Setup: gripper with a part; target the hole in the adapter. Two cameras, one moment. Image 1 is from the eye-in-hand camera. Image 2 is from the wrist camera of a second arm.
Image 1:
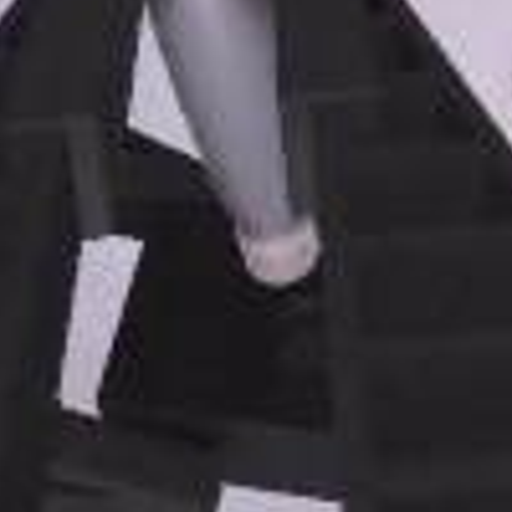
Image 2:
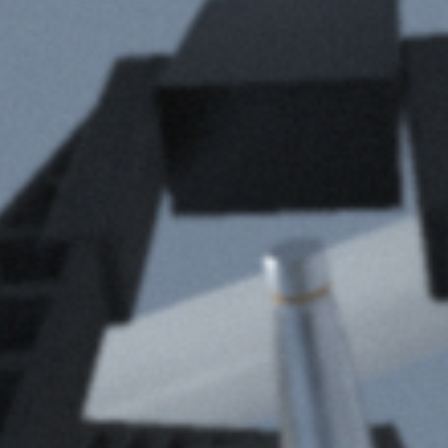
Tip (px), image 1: (282, 253)
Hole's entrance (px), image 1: (309, 334)
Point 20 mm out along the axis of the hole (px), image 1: (296, 233)
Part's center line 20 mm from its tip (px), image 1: (247, 121)
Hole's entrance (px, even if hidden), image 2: (288, 130)
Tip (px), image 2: (294, 249)
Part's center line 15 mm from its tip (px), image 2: (312, 353)
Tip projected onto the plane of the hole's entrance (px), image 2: (284, 135)
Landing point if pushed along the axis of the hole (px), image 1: (293, 335)

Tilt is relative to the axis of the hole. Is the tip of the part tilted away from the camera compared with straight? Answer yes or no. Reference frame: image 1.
no

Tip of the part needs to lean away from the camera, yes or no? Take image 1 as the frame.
Yes

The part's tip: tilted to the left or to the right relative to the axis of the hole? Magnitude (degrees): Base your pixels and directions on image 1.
Right, 5°

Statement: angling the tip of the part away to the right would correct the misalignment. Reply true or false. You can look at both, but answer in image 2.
true

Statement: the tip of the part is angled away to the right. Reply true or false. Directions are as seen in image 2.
false

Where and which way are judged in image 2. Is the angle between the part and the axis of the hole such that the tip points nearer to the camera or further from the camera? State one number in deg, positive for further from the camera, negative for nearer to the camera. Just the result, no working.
7

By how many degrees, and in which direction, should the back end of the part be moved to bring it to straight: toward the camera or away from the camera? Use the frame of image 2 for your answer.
7°, away from the camera
